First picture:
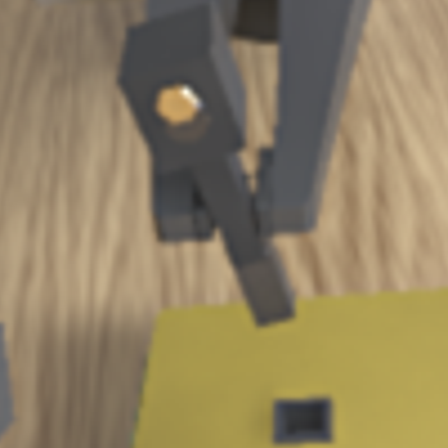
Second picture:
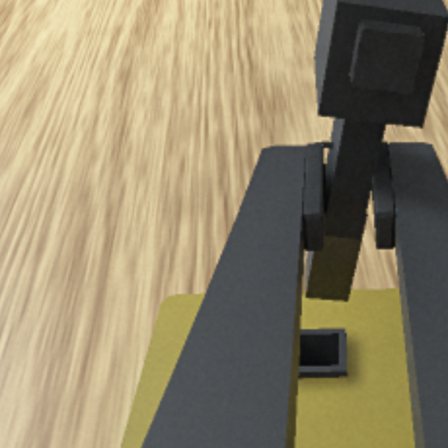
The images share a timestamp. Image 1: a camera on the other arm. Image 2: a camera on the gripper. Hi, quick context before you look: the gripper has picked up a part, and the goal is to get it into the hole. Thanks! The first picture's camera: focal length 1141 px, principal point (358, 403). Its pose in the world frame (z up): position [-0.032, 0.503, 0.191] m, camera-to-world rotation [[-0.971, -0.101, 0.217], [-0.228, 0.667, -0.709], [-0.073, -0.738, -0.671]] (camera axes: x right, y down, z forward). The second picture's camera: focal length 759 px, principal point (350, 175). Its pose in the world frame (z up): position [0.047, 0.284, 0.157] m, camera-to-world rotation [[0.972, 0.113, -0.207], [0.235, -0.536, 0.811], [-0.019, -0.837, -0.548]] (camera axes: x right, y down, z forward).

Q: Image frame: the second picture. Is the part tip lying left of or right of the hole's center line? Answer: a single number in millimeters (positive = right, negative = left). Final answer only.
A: +1.9
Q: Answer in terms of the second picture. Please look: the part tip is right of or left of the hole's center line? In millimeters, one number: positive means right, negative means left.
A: +1.9
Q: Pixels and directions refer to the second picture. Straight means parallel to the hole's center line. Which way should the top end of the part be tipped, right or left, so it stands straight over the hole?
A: It should be tipped left.
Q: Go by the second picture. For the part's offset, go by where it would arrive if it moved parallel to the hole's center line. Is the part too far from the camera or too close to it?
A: Too close to the camera, by 5.1 mm.
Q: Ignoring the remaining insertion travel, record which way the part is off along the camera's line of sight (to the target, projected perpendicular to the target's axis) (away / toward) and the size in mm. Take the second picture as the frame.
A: Toward, 5.1 mm
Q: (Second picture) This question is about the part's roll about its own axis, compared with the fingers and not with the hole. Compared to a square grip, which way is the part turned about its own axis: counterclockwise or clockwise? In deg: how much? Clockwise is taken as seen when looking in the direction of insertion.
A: 3 degrees counterclockwise
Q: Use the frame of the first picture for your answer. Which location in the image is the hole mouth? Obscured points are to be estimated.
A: (302, 417)
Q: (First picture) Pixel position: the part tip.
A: (276, 311)
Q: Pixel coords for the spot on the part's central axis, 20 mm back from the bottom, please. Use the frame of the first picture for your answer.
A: (235, 209)
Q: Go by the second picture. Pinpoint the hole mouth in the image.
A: (317, 349)
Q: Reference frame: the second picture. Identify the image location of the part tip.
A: (325, 286)
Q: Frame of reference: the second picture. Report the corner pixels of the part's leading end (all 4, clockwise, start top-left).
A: (304, 270), (345, 273), (348, 302), (304, 298)
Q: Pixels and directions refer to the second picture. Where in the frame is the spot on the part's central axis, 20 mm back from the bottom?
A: (347, 176)
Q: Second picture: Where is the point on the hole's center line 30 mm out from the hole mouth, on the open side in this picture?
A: (308, 206)
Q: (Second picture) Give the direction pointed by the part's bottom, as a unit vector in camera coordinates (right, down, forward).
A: [-0.17, 0.83, 0.53]
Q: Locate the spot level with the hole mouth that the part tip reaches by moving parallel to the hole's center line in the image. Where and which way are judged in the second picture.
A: (330, 371)
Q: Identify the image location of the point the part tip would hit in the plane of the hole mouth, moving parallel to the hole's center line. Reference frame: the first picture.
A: (290, 398)
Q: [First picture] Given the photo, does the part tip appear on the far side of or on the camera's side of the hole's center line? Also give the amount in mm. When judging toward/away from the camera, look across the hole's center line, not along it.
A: 5.3 mm to the far side
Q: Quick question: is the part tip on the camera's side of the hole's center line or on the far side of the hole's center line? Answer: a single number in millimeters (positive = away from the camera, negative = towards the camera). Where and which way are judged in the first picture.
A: +5.3
